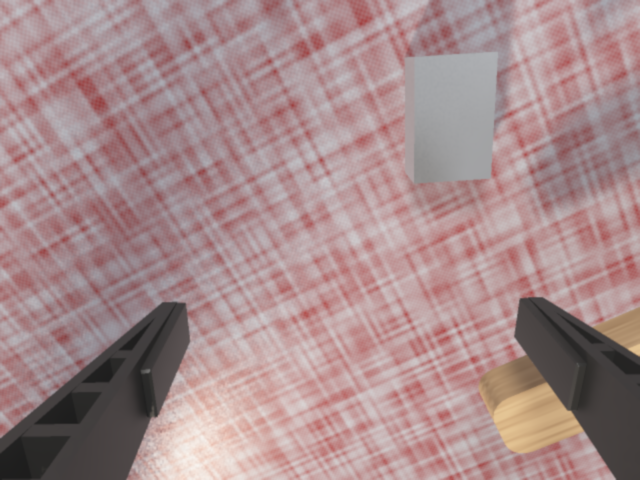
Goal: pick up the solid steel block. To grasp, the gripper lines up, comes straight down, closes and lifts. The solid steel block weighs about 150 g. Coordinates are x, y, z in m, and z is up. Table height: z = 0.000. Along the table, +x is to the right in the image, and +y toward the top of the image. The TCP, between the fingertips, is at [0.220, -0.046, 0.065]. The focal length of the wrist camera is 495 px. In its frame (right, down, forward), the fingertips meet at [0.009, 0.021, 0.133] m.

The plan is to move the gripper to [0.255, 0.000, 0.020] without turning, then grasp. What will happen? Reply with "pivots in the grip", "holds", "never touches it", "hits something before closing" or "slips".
never touches it

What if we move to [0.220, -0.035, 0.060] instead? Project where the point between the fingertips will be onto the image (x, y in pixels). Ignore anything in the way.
[352, 273]

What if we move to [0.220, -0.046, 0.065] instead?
[352, 318]

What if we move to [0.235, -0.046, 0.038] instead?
[391, 277]

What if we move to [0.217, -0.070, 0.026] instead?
[334, 324]
